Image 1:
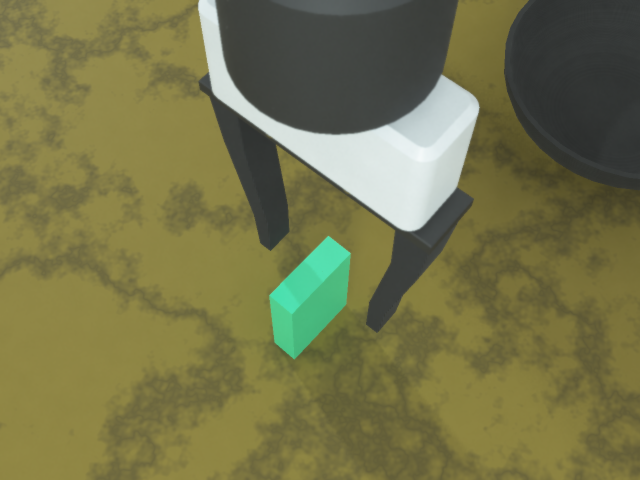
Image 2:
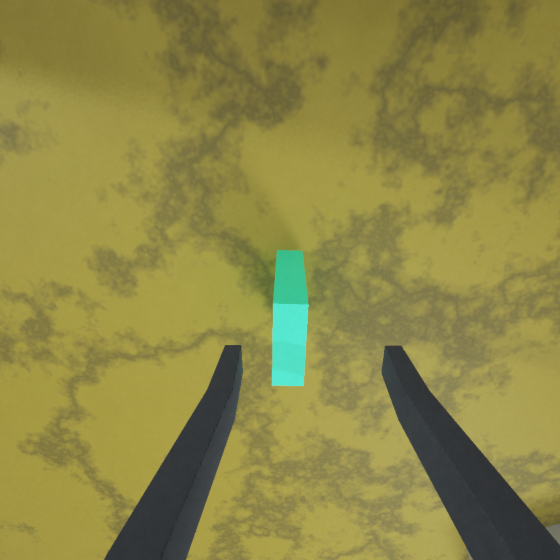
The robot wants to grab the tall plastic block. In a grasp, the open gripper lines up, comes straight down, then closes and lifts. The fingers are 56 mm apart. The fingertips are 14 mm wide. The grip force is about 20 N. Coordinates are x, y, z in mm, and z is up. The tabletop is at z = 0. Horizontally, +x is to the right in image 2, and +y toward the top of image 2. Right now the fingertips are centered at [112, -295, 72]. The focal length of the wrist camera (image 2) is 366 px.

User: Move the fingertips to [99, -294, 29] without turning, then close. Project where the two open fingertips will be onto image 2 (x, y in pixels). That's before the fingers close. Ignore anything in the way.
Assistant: [226, 305] and [337, 305]

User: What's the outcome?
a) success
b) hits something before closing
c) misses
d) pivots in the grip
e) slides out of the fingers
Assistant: a
